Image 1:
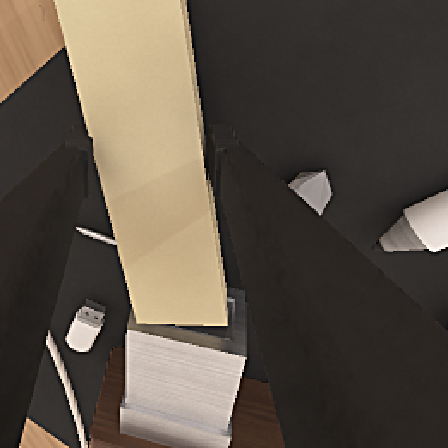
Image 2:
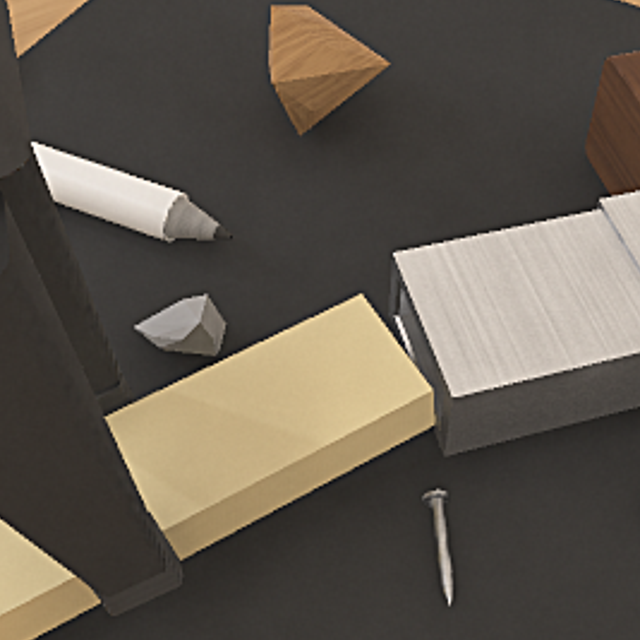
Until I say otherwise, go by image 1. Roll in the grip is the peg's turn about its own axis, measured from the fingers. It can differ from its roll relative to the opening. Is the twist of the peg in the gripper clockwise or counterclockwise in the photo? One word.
clockwise
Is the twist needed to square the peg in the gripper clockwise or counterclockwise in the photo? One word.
counterclockwise
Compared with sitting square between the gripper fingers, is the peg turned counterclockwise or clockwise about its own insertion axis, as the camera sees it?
Clockwise
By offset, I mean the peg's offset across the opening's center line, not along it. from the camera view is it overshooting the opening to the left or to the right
to the left
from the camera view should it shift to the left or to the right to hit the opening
to the right
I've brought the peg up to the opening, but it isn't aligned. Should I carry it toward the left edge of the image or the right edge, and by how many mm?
The right edge, 2.7 mm
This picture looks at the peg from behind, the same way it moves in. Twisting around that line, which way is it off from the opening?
Counterclockwise.
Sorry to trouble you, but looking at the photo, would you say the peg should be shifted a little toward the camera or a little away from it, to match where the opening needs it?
away
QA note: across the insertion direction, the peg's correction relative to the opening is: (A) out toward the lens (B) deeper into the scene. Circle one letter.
B
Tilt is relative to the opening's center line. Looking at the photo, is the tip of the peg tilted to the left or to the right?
To the right.
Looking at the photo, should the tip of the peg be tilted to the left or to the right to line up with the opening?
To the left.
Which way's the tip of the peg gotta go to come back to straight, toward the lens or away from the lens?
Away
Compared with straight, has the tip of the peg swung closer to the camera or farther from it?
closer
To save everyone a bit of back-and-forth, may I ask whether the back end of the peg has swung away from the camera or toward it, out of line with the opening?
Away
